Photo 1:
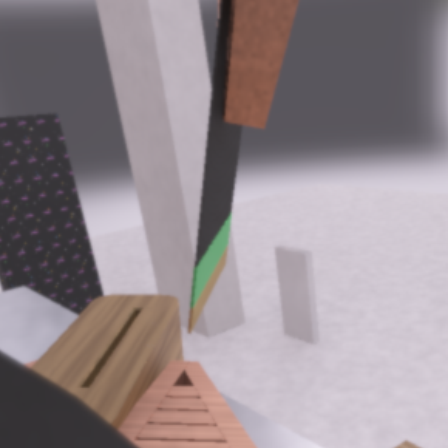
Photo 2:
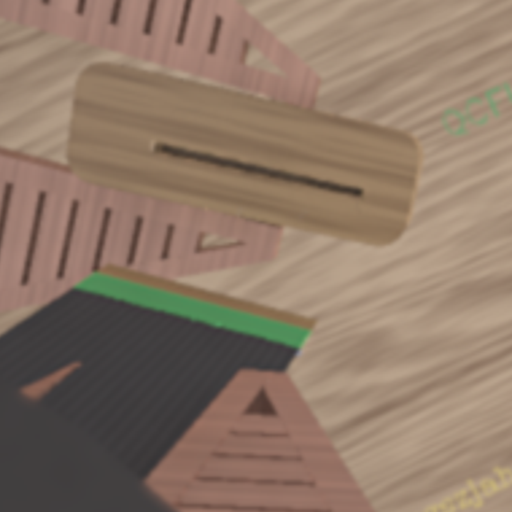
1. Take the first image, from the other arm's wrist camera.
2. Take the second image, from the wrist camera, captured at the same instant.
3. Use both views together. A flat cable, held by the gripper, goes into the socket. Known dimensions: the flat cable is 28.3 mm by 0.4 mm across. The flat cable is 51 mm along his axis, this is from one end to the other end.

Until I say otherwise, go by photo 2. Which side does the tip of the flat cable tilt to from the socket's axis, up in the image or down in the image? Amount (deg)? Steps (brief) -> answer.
Tip at (214, 293)
30 mm back along its center line: (119, 384)
If it were straight, that would be at (136, 343)
The difference has a component of 42.4 px down in the image
At about 9.57 px/mm, that's 42.4 / 9.57 = 4.4 mm
Its rear end leans asin(4.4 / 30) = 8° that way, so its tip points up in the image
=> 8 degrees up
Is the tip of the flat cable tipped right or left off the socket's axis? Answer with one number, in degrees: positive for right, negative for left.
4
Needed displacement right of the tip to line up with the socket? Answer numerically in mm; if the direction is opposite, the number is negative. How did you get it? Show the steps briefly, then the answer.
Tip at (214, 293), socket at (258, 170)
Gap along the axis ≈ 9.3 mm
Pushed straight in, it lands at (231, 282)
Its miss has a component of 33.6 px left
Scale that way ≈ 7.17 px/mm
Offset = 33.6 / 7.17 = 4.7 mm
=> 4.7
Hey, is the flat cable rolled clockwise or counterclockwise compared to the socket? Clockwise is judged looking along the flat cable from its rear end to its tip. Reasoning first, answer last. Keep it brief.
Across its tip, its midline runs from (114, 266) to (312, 319)
Matched to the socket, that would run from (113, 270) to (313, 315)
So it's rolled about 3° clockwise
=> Clockwise
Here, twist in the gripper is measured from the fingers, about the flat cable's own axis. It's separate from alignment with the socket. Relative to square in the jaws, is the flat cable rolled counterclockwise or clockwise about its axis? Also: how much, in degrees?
13 degrees clockwise
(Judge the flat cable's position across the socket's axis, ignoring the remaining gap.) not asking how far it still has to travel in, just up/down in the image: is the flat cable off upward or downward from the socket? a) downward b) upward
a
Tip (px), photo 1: (209, 293)
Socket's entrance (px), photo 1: (115, 341)
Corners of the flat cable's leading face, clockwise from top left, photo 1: (222, 264), (225, 265), (191, 331), (188, 331)
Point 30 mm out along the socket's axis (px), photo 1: (88, 157)
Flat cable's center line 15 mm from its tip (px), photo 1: (219, 203)
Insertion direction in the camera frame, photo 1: [-0.03, 0.91, 0.41]
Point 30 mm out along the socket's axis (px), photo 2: (199, 180)
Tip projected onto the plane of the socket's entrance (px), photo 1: (212, 344)
